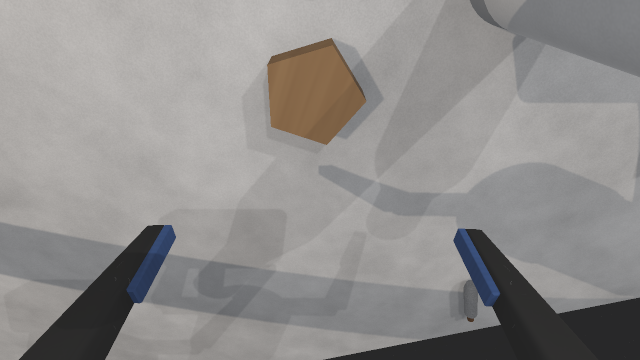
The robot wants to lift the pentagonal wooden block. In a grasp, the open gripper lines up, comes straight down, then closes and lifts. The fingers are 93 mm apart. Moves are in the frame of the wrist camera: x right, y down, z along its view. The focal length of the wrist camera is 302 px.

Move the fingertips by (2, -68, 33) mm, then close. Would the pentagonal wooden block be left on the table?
No
